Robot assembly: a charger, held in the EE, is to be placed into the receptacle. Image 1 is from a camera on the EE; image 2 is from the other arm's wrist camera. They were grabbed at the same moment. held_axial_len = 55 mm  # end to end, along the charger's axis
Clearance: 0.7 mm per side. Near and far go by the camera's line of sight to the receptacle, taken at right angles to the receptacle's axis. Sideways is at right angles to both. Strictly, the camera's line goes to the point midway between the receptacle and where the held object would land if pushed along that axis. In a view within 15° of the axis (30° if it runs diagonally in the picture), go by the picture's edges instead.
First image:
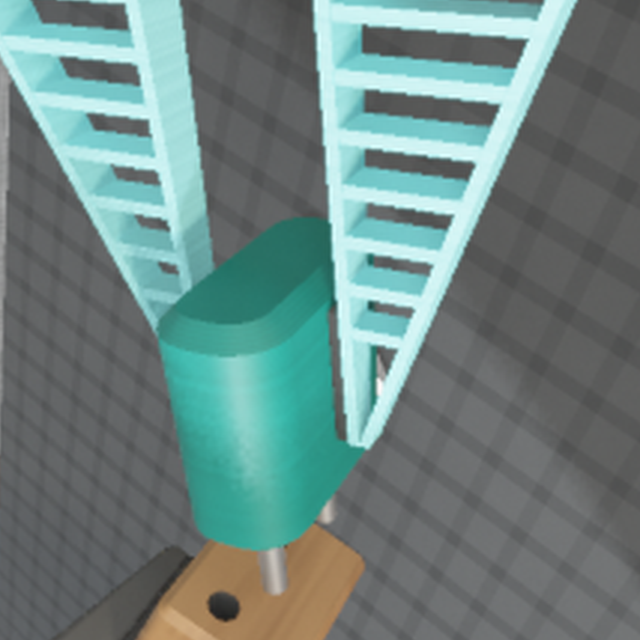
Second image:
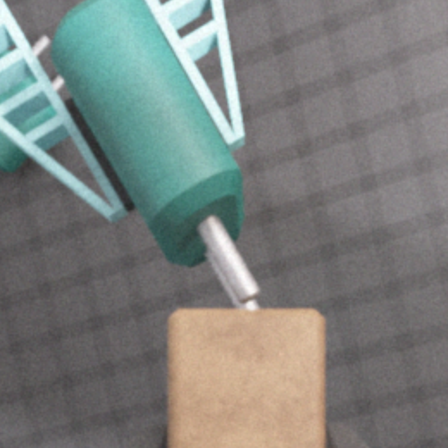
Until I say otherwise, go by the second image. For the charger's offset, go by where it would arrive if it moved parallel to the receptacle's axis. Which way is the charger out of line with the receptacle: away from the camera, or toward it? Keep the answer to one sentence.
It is out of line away from the camera.

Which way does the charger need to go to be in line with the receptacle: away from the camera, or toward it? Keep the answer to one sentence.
It needs to go toward the camera.

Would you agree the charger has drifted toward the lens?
No

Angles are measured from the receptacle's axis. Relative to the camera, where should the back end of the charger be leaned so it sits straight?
Away from the camera

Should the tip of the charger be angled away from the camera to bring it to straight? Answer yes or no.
no

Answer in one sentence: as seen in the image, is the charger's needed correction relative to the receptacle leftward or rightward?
Its needed correction is leftward.

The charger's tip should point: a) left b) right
a
